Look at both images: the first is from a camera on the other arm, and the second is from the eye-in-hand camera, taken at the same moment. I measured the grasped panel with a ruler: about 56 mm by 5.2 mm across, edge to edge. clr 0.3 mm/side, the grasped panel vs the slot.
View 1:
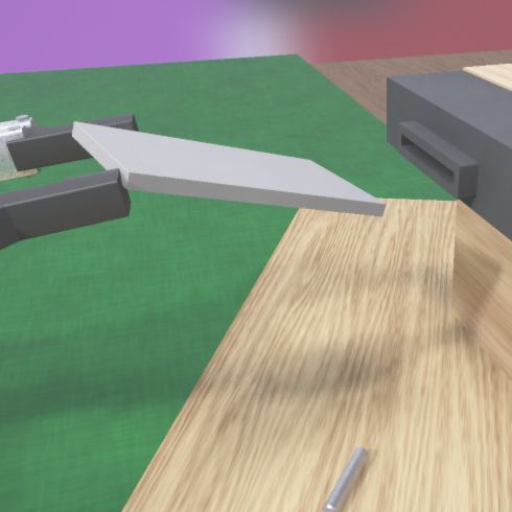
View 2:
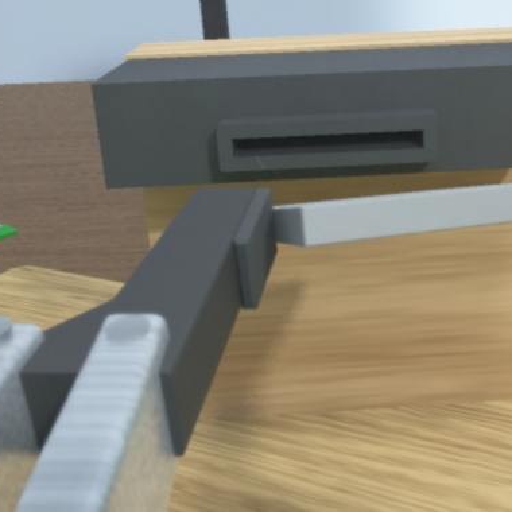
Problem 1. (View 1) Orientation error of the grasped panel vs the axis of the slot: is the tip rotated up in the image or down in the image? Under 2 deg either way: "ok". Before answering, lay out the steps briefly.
Tip at x=344, y=186
50 mm back along its center line: x=236, y=171
If it were straight, that would be at x=221, y=202
The difference has a component of 28.6 px up in the image
At about 2.69 px/mm, that's 28.6 / 2.69 = 10.6 mm
Its tail end leans asin(10.6 / 50) = 12° that way, so its tip points down in the image
Answer: down
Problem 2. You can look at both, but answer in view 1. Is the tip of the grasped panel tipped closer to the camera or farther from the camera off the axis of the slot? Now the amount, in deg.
23 deg farther
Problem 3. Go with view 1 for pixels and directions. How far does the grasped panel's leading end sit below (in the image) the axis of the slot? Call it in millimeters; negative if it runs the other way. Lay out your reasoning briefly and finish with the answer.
Tip at x=344, y=186, slot at x=425, y=158
Gap along the axis ≈ 36.2 mm
Pushed straight in, it lands at x=425, y=176
Its miss has a component of 17.9 px down in the image
Scale that way ≈ 2.39 px/mm
Offset = 17.9 / 2.39 = 7.5 mm
Answer: 7.5
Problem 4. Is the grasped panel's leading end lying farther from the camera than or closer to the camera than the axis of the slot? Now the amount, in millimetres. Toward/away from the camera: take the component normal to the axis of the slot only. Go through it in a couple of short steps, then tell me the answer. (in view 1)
View 1: tip at x=344, y=186, slot at x=425, y=158
View 2: tip at x=330, y=211, slot at x=328, y=143
Let g be the gap along the axis, d the offset away from view 1's camera, and s the offset downward in view 1
s ≈ 7.5 mm
In view 1 it looks 34.2 mm out along the axis: 0.93 g + 0.38 d - 0.01 s = 34.2
In view 2 it looks 2.2 mm across the axis (right is positive): -0.87 d + 0.5 s = 2.2
Solving: g = 36.1 mm, d = 1.8 mm
Answer: 1.8 mm farther
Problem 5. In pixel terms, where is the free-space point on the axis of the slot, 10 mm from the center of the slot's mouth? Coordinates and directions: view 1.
x=403, y=160
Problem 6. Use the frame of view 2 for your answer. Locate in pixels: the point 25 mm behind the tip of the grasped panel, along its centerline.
x=356, y=210
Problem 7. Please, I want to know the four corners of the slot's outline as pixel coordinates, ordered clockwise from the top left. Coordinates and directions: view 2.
x=231, y=139, x=423, y=129, x=424, y=148, x=233, y=157
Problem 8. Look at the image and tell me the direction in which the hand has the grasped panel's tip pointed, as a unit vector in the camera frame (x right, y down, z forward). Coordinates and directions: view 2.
[-0.32, 0.07, 0.95]
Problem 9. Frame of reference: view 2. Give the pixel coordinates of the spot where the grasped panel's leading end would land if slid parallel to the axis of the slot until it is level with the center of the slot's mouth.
x=333, y=168
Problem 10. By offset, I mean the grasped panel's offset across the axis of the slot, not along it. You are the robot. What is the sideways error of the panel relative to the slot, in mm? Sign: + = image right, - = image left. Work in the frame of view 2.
+2.1 mm
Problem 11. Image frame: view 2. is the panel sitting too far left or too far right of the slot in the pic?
too far right
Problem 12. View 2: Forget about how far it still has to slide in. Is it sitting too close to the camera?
No
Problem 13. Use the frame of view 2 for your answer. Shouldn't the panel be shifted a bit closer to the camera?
Yes
